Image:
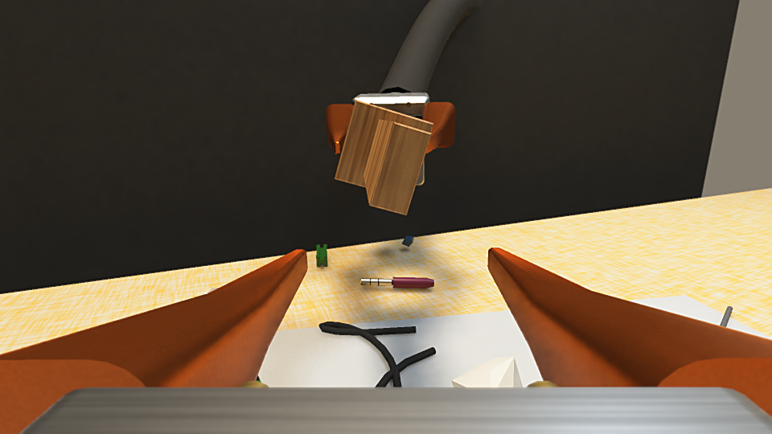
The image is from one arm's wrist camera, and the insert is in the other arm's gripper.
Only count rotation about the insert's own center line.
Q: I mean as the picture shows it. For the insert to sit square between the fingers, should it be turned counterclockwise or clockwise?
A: counterclockwise
